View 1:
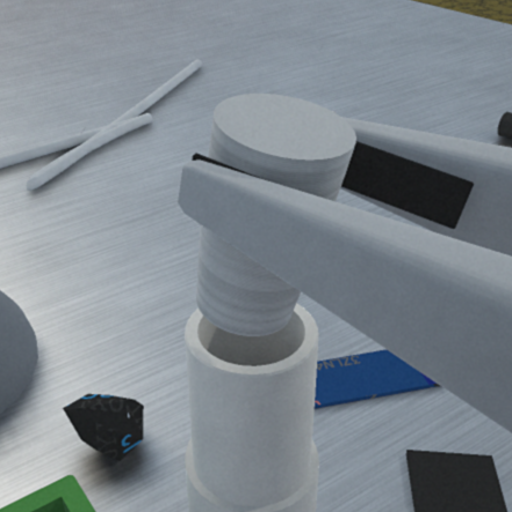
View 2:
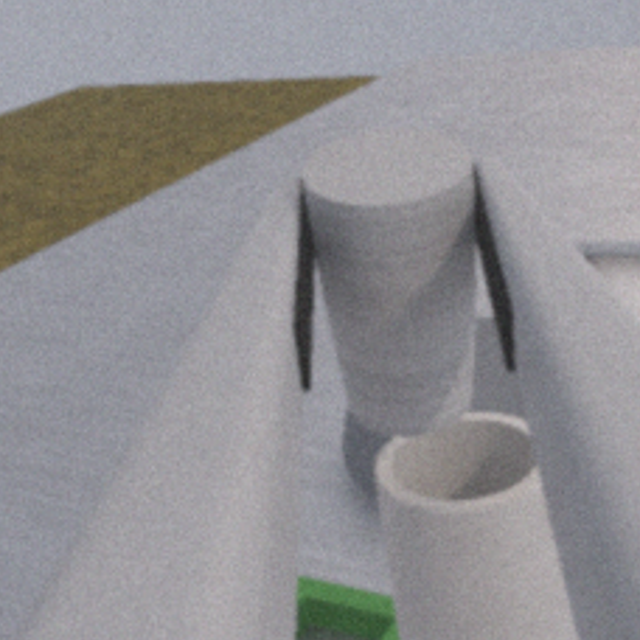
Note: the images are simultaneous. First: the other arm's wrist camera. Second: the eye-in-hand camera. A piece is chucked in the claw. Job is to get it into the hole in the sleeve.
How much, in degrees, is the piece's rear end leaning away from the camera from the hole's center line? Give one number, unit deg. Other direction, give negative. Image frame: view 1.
-2
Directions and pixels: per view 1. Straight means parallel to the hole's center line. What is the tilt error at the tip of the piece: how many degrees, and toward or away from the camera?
2° away from the camera
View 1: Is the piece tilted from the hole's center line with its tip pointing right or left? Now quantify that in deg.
10 degrees left
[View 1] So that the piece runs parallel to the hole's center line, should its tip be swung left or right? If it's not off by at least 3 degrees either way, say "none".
right
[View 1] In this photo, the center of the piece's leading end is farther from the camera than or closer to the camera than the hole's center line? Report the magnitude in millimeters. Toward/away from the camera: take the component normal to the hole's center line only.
7 mm closer
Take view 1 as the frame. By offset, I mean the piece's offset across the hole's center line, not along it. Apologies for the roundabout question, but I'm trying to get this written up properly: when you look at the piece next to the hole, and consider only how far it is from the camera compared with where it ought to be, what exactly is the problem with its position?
It's too close to the camera
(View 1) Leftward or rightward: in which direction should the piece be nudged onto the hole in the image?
Rightward
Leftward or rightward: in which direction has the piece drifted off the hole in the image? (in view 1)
Leftward
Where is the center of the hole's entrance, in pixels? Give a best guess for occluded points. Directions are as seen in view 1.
[251, 329]
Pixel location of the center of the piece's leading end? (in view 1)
[243, 303]
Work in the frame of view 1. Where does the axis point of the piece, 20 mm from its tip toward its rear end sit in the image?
[262, 219]
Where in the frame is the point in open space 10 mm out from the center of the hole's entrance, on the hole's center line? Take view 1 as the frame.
[250, 292]
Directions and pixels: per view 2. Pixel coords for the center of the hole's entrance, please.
[464, 457]
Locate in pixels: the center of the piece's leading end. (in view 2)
[410, 395]
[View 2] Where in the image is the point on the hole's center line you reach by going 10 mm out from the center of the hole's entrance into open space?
[456, 398]
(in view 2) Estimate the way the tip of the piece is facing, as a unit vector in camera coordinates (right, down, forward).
[0.10, 0.93, 0.37]
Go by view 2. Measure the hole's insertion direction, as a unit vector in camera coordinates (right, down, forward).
[0.14, 0.97, 0.19]
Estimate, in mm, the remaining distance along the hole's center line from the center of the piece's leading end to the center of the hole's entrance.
12 mm
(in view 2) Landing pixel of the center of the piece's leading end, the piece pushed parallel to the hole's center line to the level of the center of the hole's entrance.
[420, 469]
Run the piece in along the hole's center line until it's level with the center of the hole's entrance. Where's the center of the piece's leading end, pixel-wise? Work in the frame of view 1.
[244, 351]
